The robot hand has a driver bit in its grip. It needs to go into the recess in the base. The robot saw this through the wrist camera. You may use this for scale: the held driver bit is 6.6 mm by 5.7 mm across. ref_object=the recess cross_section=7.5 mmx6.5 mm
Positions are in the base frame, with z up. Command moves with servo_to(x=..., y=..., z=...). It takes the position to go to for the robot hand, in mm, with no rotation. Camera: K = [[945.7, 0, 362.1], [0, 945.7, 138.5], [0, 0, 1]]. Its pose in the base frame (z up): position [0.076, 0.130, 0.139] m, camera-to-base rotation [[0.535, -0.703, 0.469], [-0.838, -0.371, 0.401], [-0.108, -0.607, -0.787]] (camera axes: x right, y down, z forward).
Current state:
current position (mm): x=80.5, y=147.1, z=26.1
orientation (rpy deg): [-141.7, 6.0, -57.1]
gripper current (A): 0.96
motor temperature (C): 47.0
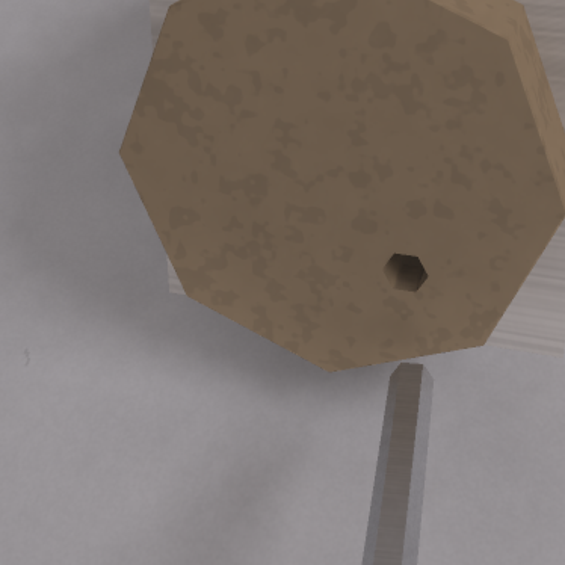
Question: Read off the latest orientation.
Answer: [-141.7, 6.0, -57.1]
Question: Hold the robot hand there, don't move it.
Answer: servo_to(x=80.5, y=147.1, z=26.1)
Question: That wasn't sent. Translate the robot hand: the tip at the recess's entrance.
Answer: servo_to(x=93.2, y=155.6, z=30.3)
